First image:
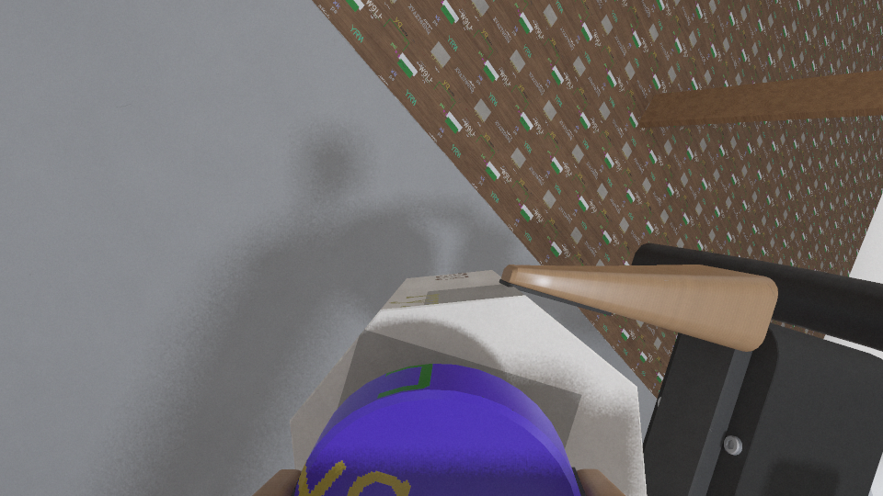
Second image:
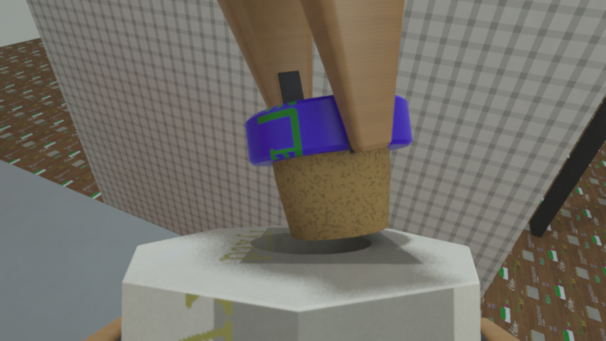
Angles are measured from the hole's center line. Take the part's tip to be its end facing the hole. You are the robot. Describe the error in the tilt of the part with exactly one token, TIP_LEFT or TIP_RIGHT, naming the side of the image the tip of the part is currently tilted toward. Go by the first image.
TIP_RIGHT

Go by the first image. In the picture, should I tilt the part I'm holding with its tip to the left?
Yes

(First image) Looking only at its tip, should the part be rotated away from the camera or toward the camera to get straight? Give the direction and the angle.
Away from the camera, 6.8°

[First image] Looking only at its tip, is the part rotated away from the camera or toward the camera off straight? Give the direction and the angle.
Toward the camera, 6.8°

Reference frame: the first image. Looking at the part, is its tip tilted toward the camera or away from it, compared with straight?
toward

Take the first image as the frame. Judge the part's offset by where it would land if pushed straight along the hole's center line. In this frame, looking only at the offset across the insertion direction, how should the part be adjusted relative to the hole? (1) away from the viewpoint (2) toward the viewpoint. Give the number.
1

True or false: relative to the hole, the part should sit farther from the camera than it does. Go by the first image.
True

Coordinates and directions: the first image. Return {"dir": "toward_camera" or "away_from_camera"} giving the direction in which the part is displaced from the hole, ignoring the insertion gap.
{"dir": "toward_camera"}
